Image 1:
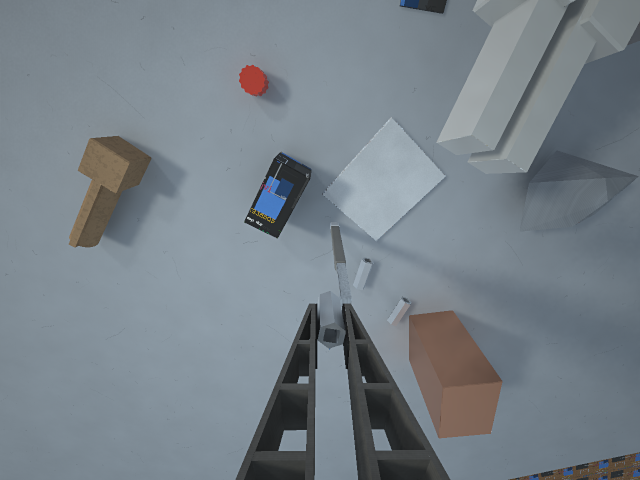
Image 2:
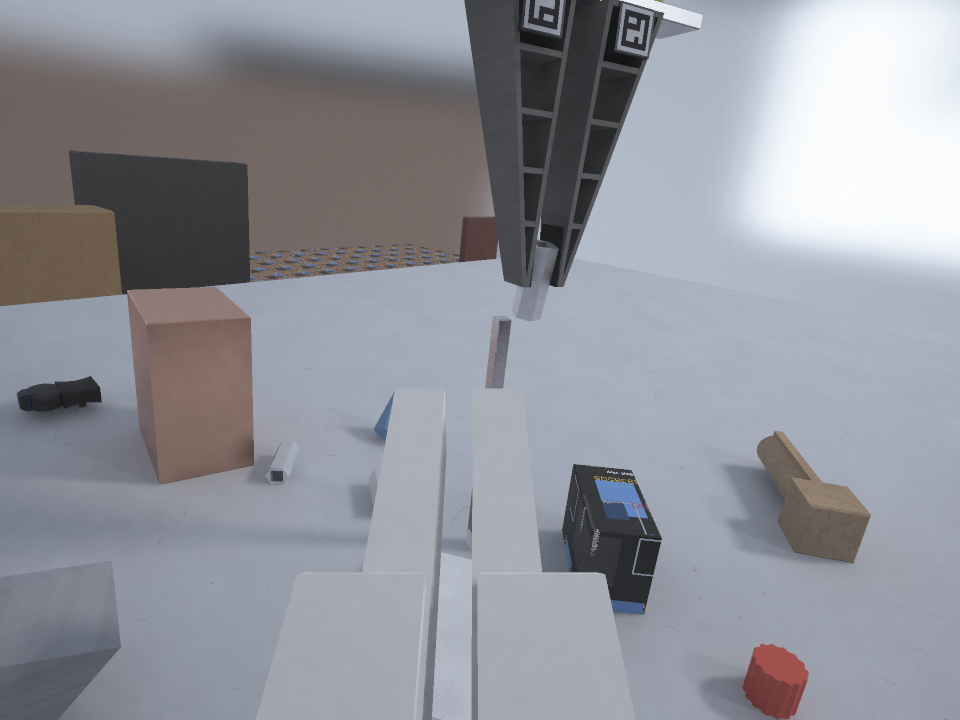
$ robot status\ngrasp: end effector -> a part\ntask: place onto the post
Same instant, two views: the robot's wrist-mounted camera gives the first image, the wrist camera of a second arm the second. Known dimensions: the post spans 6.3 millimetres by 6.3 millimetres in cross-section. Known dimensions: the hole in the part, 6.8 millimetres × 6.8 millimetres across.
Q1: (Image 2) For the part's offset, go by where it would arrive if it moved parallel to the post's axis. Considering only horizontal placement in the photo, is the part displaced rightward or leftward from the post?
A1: It's displaced rightward.
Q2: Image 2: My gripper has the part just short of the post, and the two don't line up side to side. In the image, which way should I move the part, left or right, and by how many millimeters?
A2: Left, 10.3 mm
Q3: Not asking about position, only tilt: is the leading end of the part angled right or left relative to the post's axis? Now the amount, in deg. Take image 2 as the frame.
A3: 6 degrees left
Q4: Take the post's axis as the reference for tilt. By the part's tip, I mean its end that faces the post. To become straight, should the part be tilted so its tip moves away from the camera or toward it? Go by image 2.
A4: It should be tilted so its tip moves toward the camera.
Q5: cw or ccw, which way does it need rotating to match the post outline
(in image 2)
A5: ccw
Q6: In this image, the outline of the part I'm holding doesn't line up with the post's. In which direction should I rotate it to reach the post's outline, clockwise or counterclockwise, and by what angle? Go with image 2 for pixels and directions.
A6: Counterclockwise, 11°.
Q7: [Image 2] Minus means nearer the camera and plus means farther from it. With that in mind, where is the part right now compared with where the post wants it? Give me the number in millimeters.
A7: +3.4 mm
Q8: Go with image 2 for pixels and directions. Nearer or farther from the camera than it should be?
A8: farther
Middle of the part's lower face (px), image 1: [328, 301]
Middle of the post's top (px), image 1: [346, 303]
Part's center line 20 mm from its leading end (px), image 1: [330, 320]
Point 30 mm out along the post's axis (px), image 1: [352, 344]
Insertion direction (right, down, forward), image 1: [-0.01, -0.42, 0.91]
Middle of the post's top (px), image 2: [502, 317]
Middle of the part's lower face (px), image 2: [526, 315]
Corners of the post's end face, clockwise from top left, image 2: [494, 316], [504, 315], [510, 318], [500, 319]
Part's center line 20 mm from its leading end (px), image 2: [536, 273]
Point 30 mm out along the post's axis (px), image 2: [510, 249]
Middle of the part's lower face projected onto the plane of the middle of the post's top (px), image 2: [525, 318]
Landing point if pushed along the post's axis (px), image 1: [328, 299]
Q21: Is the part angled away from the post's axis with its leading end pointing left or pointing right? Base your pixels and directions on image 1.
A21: Left
